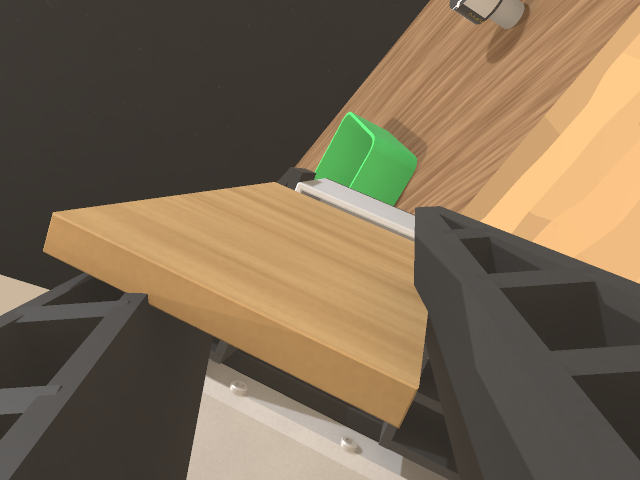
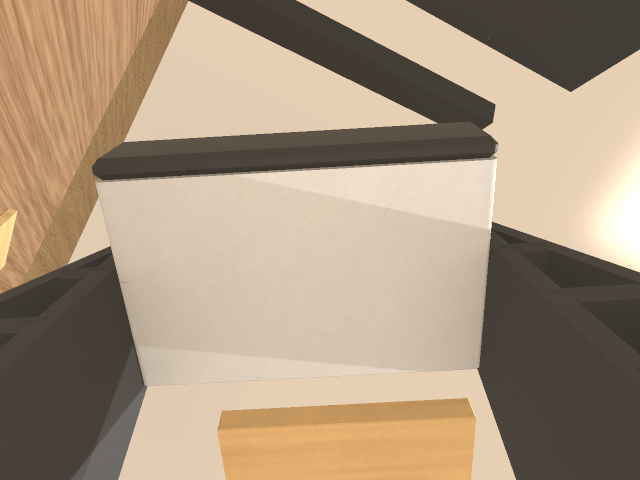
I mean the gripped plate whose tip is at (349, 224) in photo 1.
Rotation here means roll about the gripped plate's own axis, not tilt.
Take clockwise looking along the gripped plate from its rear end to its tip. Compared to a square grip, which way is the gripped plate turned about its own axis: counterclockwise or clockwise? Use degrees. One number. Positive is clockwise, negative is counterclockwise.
26

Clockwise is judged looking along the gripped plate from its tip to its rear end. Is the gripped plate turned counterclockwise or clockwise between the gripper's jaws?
counterclockwise

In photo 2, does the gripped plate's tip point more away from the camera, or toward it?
toward

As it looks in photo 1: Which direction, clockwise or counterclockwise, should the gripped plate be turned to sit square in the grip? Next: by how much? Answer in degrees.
26° counterclockwise
